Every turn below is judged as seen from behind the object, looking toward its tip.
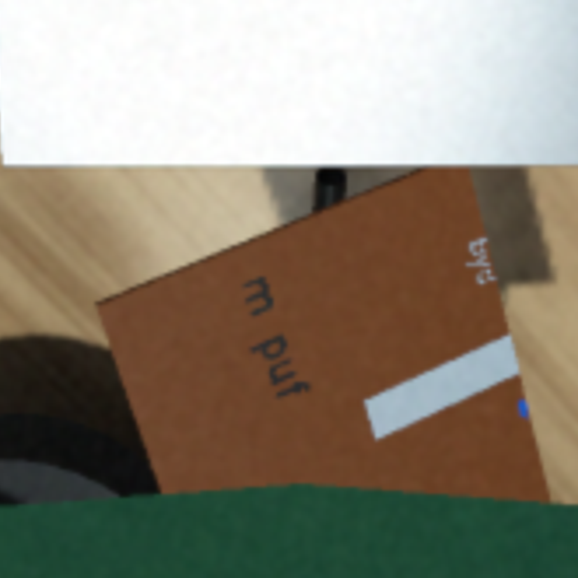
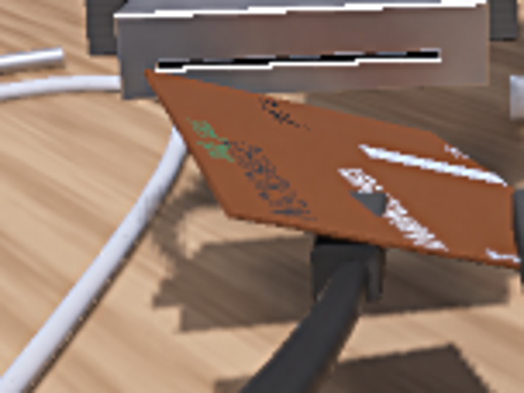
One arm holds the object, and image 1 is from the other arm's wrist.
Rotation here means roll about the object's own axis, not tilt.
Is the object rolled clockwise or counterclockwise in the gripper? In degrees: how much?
clockwise, 18 degrees
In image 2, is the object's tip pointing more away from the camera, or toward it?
away
